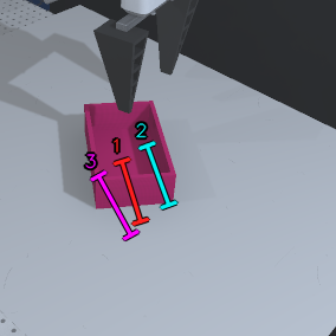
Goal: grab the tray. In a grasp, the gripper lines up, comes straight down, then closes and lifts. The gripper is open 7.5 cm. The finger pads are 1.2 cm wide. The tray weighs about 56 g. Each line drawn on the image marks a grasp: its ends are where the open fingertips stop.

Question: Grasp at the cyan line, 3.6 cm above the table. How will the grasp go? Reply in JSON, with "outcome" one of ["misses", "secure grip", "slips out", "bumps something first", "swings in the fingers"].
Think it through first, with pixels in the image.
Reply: Open fingertips: (147, 145) and (168, 204)
Way in: clear.
Between the pads: nothing. They close 0.3 cm short of it.
Answer: {"outcome": "misses"}
